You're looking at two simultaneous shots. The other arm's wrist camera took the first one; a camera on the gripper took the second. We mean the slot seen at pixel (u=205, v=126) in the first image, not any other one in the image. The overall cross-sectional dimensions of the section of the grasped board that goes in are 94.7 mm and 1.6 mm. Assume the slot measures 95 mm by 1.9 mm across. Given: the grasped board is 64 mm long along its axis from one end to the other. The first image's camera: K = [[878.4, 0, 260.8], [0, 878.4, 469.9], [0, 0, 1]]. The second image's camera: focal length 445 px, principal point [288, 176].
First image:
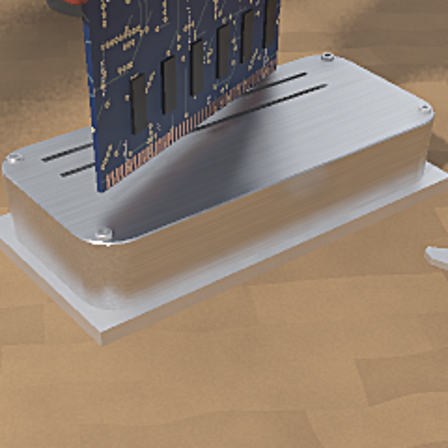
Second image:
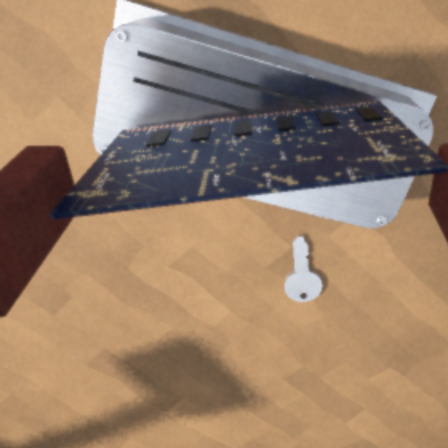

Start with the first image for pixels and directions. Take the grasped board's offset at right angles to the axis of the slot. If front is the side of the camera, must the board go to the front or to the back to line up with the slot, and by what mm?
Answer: To the back, 2.9 mm.
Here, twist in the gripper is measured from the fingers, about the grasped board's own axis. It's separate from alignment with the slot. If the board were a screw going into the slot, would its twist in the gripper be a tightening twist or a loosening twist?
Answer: It would be a loosening twist of 5.3 degrees.
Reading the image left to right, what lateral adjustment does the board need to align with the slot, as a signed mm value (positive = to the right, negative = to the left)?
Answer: +2.2 mm
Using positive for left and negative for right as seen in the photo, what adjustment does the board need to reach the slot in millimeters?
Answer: -2.2 mm
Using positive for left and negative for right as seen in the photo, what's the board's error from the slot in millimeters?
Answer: +2.2 mm
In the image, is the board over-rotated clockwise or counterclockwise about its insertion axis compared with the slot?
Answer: counterclockwise
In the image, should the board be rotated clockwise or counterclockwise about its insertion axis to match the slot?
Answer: clockwise
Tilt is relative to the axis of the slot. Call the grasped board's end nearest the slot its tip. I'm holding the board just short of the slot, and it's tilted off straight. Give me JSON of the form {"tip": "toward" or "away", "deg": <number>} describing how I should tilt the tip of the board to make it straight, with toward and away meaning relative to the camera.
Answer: {"tip": "away", "deg": 2.4}
